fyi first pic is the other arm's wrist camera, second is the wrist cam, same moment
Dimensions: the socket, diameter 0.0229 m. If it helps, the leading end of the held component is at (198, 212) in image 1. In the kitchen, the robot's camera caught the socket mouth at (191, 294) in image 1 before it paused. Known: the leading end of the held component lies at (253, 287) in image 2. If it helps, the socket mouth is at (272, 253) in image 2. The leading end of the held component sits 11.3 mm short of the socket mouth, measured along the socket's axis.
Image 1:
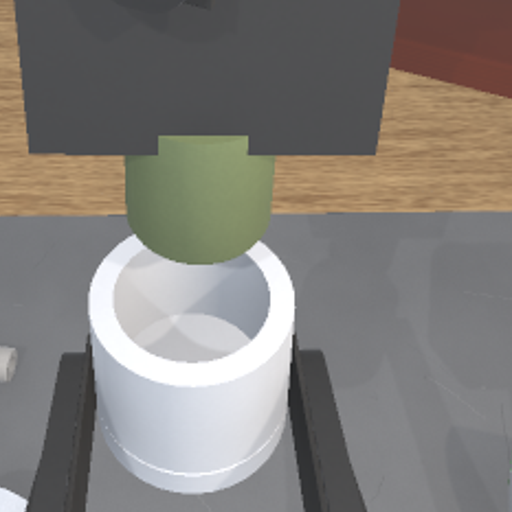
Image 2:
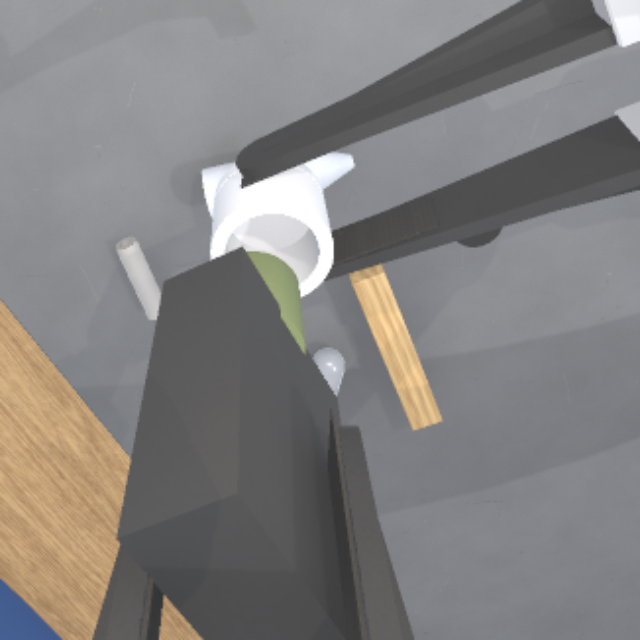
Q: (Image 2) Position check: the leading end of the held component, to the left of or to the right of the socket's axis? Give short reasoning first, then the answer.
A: Tip at (253, 287), socket at (272, 253)
Gap along the axis ≈ 11.3 mm
Pushed straight in, it lands at (253, 258)
Its miss has a component of 19.4 px to the left
Scale that way ≈ 4.13 px/mm
Offset = 19.4 / 4.13 = 4.7 mm
Answer: Left

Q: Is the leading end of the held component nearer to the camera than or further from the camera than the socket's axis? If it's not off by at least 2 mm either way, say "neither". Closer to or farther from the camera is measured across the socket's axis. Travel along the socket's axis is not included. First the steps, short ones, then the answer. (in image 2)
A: Image 2: tip at (253, 287), socket at (272, 253)
Image 1: tip at (198, 212), socket at (191, 294)
Let g be the gap along the axis, d the offset away from image 2's camera, and s the offset to the right in image 2
s ≈ -4.7 mm
In image 2 it looks 7.3 mm out along the axis: 0.58 g + 0.81 d + 0.02 s = 7.3
In image 1 it looks 1.0 mm across the axis (right is positive): -0.91 d - 0.41 s = 1.0
Solving: g = 11.3 mm, d = 1.0 mm
Answer: neither

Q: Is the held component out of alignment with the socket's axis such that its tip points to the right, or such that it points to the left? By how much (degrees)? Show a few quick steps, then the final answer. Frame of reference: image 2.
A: Tip at (253, 287)
50 mm back along its center line: (254, 480)
If it were straight, that would be at (258, 484)
The difference has a component of 3.2 px to the left
At about 6.15 px/mm, that's 3.2 / 6.15 = 0.5 mm
Its back end leans asin(0.5 / 50) = 1° that way, so its tip points to the right
Answer: Right, 1 deg

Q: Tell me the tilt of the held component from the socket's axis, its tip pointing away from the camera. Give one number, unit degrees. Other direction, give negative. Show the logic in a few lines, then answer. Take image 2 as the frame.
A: Tip at (253, 287)
50 mm back along its center line: (254, 480)
If it were straight, that would be at (258, 484)
The difference has a component of 3.8 px nearer to the camera
At about 4.35 px/mm, that's 3.8 / 4.35 = 0.9 mm
Its back end leans asin(0.9 / 50) = 1° that way, so its tip points further from the camera
Answer: 1
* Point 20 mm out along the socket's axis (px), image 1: (190, 188)
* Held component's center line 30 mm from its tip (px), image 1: (202, 34)
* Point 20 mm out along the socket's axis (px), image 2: (275, 308)
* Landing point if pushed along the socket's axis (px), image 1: (198, 269)

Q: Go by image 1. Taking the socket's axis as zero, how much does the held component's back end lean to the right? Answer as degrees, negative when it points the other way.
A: 1
